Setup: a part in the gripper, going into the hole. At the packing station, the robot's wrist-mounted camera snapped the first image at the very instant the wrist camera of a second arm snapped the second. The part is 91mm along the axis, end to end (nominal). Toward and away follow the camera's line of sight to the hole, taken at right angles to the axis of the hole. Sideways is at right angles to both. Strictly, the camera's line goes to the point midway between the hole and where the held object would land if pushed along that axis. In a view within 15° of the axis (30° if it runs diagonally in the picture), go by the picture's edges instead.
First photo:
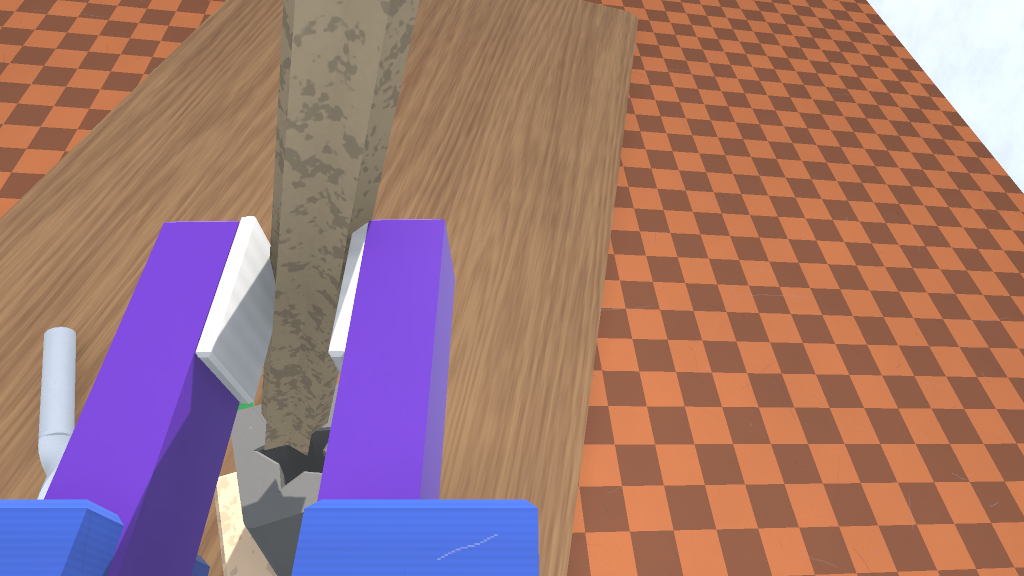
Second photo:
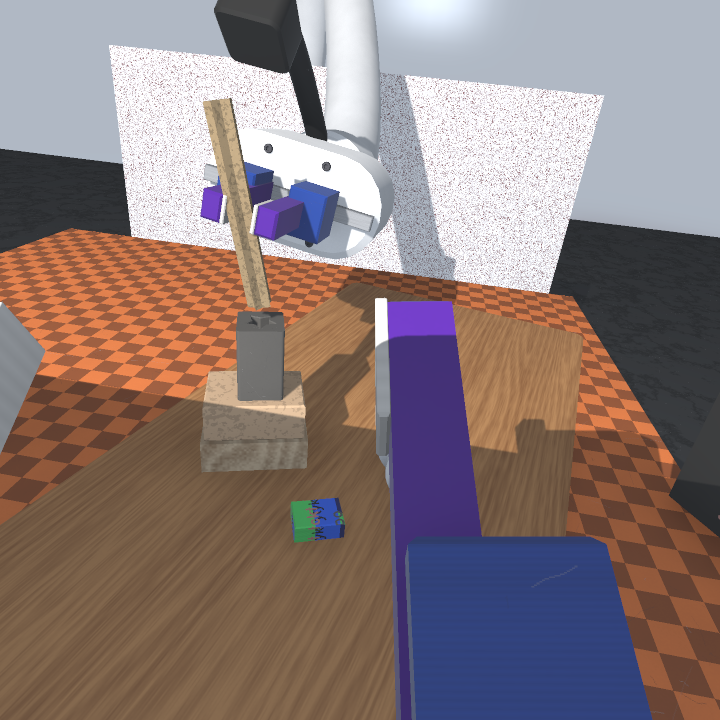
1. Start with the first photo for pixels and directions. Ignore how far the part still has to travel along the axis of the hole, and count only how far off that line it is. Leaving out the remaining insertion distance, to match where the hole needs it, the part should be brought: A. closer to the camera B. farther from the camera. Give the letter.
A
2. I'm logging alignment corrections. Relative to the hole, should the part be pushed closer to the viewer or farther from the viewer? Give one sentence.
It should be pushed closer to the viewer.
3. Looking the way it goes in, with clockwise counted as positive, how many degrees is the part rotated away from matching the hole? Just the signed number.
+22
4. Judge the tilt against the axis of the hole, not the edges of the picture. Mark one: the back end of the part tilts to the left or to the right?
right
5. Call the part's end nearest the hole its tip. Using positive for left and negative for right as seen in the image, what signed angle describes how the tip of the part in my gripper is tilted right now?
11°
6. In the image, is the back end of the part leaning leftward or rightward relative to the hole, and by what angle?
Rightward, 11°
